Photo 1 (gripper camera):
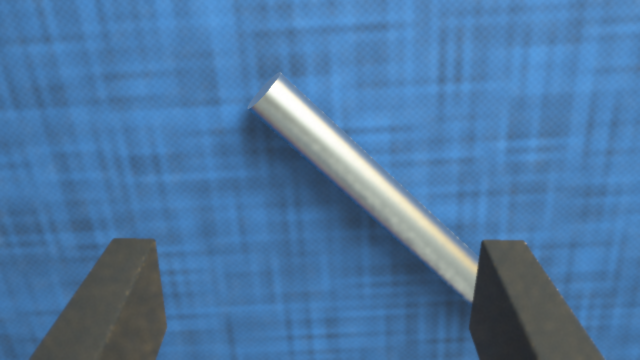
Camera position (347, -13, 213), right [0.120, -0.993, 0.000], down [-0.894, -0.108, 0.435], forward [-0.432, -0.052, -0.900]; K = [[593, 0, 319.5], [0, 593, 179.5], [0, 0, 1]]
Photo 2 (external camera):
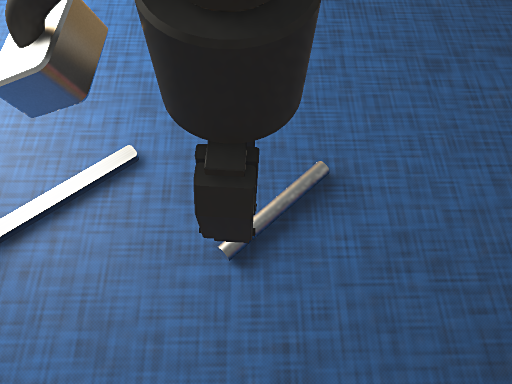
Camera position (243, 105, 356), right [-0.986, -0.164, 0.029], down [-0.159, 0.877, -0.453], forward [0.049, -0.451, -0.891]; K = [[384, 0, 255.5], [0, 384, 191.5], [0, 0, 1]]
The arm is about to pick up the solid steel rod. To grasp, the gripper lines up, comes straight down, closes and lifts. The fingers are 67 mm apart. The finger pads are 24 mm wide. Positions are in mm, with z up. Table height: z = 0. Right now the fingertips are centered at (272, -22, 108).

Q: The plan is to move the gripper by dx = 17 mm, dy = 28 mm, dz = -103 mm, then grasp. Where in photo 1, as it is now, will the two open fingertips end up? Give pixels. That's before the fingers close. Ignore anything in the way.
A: (152, 65) and (340, 65)

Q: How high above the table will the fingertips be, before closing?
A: 5 mm

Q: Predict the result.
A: A finger catches its edge, and pushes it aside.
